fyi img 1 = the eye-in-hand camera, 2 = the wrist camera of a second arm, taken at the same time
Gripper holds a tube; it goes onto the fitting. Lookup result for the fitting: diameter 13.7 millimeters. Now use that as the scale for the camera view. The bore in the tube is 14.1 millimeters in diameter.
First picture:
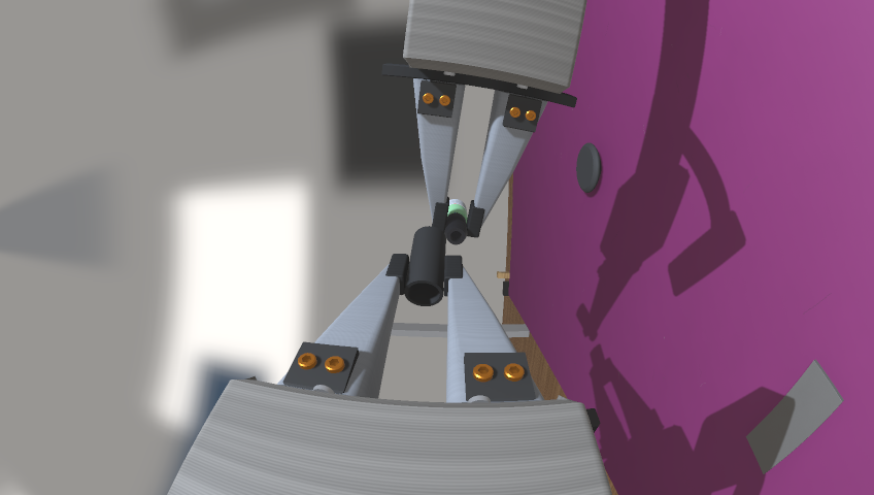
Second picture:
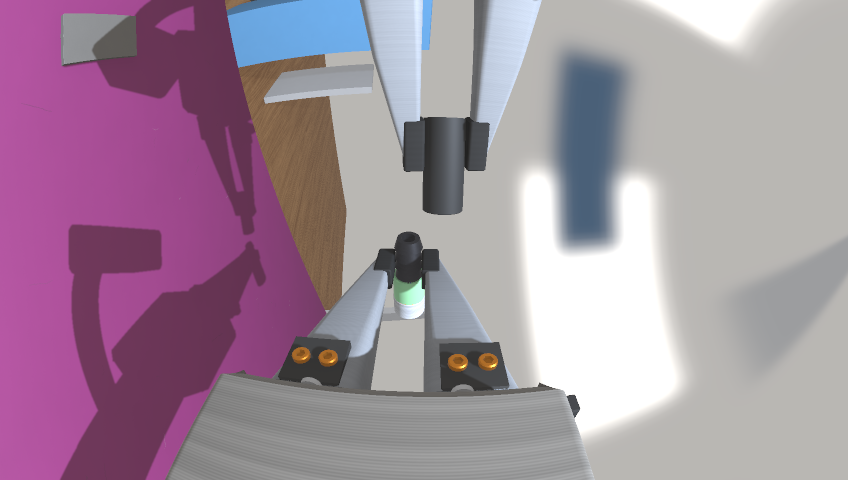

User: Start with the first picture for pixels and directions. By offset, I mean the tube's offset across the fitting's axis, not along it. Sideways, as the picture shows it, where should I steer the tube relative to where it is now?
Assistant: Further right
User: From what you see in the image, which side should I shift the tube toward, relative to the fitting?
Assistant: The right
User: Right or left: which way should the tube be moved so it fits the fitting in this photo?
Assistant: right
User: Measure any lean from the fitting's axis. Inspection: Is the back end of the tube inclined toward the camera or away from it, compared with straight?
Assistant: The back end is inclined 15° away from the camera.
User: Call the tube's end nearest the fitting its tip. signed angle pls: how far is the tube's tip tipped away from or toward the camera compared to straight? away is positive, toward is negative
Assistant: -15°
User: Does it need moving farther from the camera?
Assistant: Yes.
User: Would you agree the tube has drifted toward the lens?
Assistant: Yes
